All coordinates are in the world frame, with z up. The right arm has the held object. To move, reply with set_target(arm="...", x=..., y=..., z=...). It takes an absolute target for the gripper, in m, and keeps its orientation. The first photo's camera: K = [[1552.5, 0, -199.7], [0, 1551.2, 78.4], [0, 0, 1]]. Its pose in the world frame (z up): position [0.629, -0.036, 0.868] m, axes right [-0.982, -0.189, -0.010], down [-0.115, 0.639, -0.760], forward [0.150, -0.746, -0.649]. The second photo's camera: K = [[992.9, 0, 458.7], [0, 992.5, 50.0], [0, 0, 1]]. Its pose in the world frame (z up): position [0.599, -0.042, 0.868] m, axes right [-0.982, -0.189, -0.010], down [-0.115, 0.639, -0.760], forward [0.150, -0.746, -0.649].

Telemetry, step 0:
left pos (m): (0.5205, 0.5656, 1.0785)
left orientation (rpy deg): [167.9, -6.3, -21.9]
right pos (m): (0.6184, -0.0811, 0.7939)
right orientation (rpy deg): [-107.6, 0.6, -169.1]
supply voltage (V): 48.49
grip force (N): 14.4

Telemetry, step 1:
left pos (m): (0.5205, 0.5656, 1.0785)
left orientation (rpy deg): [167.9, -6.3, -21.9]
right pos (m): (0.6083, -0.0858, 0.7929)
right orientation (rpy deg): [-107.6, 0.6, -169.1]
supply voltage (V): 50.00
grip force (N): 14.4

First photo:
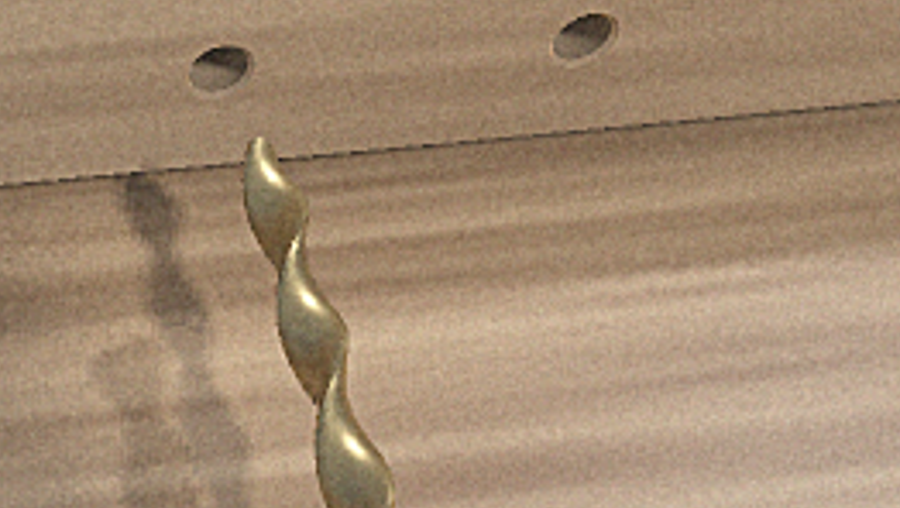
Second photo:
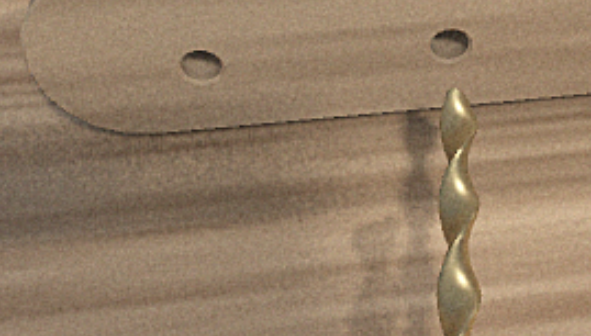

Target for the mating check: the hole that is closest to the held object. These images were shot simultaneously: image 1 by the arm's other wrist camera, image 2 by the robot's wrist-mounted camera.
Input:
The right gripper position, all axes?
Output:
(0.6083, -0.0858, 0.7929)

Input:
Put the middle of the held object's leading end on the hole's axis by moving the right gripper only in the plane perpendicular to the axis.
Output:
set_target(arm="right", x=0.6082, y=-0.0858, z=0.7928)
